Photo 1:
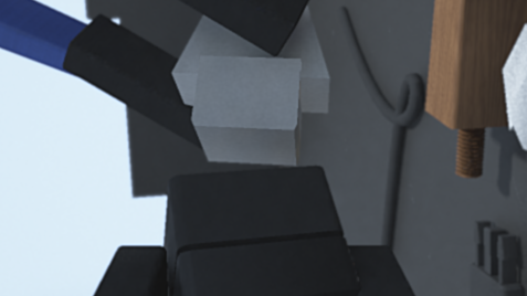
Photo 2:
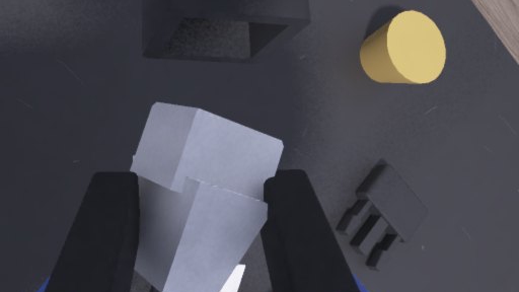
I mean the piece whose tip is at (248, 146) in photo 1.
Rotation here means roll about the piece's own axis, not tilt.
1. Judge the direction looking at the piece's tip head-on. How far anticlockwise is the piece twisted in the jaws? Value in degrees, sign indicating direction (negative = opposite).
29

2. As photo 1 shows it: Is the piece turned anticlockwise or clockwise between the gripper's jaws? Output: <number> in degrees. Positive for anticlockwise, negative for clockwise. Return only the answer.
29
